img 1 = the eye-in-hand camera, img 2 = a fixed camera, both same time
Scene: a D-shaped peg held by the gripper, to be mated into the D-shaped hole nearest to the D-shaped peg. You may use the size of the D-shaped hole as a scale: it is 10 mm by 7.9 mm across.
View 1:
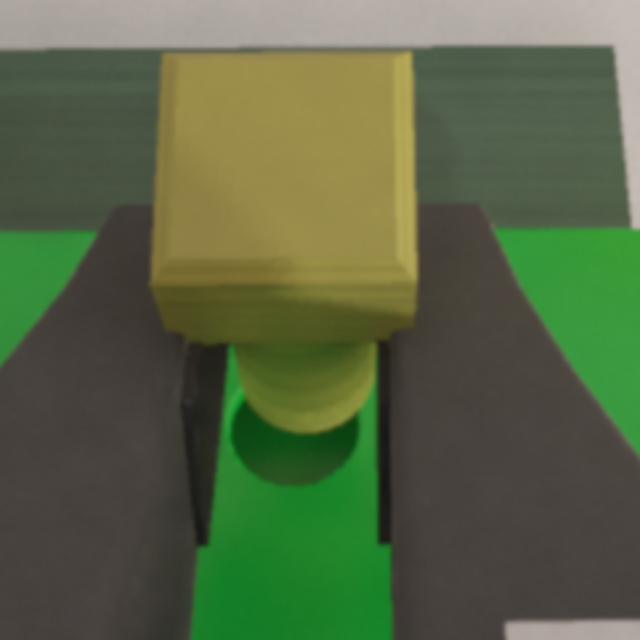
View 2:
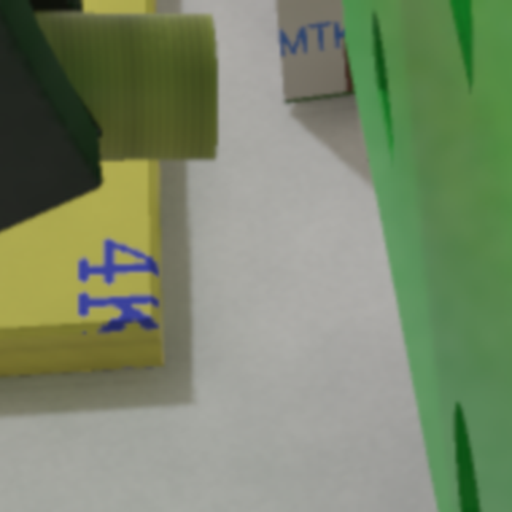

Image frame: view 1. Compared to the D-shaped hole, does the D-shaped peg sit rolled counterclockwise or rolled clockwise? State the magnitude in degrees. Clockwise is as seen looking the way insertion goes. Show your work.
Across its tip, its midline runs from [239, 366] to [374, 365]
Matched to the D-shaped hole, that would run from [239, 366] to [374, 366]
So it's rolled about 0°
Answer: 0°

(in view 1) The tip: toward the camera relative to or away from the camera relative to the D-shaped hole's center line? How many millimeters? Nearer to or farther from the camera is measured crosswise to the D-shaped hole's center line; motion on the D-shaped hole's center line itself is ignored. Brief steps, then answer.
View 1: tip at [306, 366], D-shaped hole at [293, 423]
View 2: tip at [212, 88], D-shaped hole at [382, 90]
Let g be the gap along the axis, d the offset away from view 1's camera, and s the offset to the right in view 1
s ≈ 1.4 mm
In view 1 it looks 3.8 mm out along the axis: 0.4 g + 0.91 d - 0.01 s = 3.8
In view 2 it looks 10.8 mm out along the axis: 1.0 g + 0.04 d + 0.06 s = 10.8
Solving: g = 10.7 mm, d = -0.5 mm
Answer: Toward, 0.5 mm

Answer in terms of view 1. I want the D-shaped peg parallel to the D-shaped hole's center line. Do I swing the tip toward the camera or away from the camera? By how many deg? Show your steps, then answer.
If it were straight, the D-shaped peg would be seen about 26° from end-on
It's seen about 19° from end-on
Its back end leans 26 - 19 = 7° toward the camera, so its tip points away from the camera
Answer: Toward, 7°
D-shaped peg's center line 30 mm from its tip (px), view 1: [287, 181]
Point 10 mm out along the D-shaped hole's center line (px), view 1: [286, 366]
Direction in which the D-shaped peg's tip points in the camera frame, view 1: [0.00, 0.40, 0.92]
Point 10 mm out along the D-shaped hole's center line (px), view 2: [226, 106]
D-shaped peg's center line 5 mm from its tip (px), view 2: [132, 88]
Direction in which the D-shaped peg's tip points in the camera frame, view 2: [0.98, -0.03, 0.21]
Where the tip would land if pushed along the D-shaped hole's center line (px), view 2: [379, 72]
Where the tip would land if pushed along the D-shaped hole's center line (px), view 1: [312, 428]
